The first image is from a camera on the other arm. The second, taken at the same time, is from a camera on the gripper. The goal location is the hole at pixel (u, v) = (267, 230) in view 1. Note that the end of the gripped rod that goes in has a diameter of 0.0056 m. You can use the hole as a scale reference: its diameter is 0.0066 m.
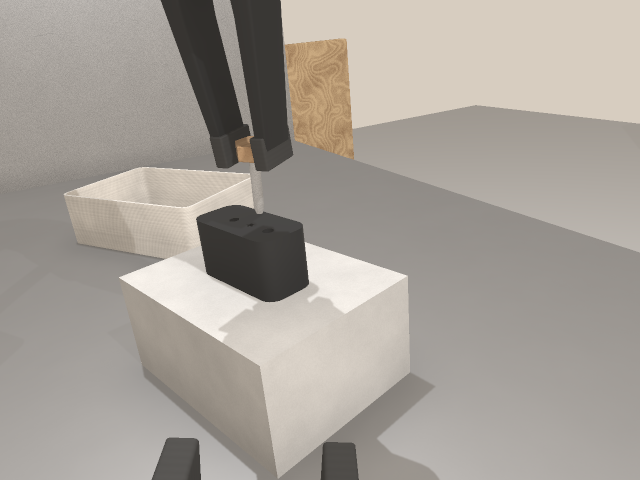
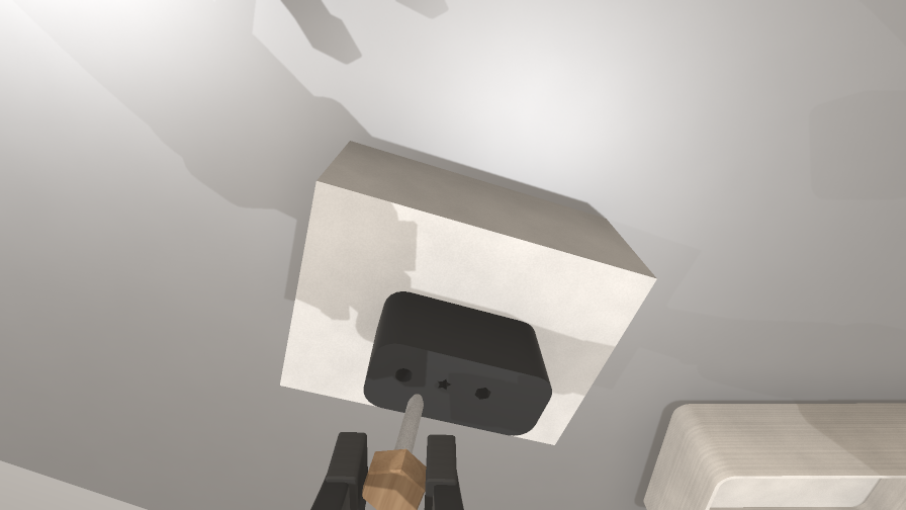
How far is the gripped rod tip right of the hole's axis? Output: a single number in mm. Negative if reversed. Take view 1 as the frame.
-3.1
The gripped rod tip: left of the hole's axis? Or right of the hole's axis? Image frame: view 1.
left
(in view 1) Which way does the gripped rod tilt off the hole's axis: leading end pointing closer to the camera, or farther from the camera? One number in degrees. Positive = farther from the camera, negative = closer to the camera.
9
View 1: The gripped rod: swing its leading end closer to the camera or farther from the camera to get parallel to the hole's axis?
closer
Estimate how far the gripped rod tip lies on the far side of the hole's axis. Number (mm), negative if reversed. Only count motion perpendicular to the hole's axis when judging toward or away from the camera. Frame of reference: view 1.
5.2
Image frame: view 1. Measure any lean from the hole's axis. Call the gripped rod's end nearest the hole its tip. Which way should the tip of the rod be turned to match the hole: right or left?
Right
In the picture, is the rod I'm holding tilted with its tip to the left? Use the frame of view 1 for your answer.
Yes
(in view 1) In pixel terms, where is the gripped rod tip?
(259, 212)
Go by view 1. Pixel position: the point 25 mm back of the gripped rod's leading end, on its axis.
(255, 170)
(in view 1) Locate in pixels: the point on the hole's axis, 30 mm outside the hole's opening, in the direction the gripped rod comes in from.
(260, 177)
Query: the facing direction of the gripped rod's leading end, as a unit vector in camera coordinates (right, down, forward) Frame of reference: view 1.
[0.03, 0.86, 0.52]
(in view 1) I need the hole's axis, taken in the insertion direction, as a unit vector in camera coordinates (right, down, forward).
[0.09, 0.92, 0.38]
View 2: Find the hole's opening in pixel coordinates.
(403, 375)
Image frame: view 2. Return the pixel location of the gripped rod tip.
(417, 397)
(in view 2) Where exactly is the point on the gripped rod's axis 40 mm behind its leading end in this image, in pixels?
(392, 492)
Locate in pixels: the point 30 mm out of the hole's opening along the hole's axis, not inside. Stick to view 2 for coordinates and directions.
(396, 441)
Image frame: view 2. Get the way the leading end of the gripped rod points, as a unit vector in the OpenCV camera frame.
[0.11, -0.37, 0.92]
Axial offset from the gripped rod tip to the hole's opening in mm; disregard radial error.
9.2 mm
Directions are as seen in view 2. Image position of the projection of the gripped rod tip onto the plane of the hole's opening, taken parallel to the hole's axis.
(418, 379)
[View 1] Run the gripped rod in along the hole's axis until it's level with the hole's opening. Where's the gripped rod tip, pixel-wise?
(261, 228)
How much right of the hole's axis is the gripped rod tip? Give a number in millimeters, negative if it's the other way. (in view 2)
5.8
